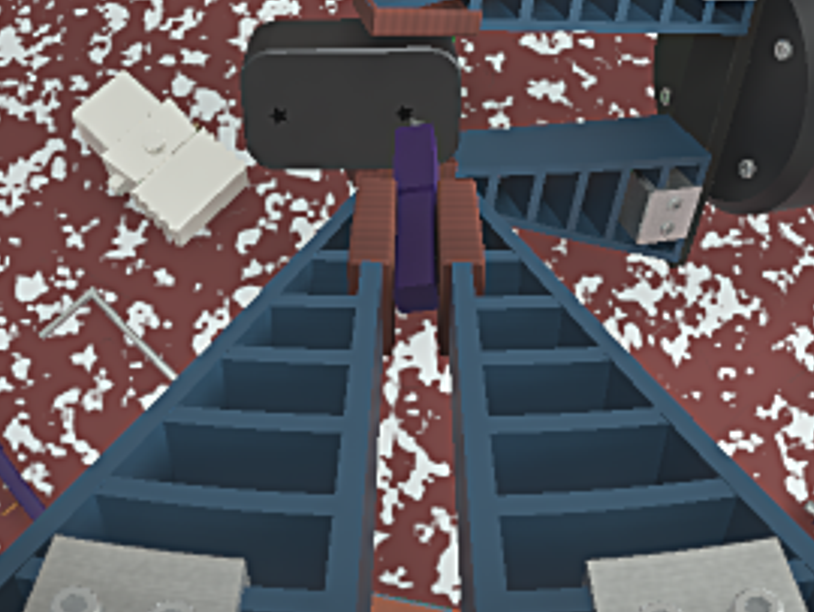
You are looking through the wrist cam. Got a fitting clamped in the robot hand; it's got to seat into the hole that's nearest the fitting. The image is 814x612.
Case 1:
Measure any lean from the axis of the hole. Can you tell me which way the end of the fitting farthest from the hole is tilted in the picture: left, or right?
Left
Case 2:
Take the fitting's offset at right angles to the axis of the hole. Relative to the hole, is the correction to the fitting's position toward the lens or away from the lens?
Away from the lens
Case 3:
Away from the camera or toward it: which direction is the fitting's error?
Toward the camera.
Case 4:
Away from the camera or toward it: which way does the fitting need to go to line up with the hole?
away
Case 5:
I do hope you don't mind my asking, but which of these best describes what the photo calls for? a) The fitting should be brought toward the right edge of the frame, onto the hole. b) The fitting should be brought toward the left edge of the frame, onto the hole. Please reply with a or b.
b
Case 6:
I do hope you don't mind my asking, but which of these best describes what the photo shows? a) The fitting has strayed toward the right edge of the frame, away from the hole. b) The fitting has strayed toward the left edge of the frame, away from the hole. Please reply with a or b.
a
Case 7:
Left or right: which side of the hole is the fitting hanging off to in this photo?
right
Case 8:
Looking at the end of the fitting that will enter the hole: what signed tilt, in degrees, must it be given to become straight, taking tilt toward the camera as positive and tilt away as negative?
7°
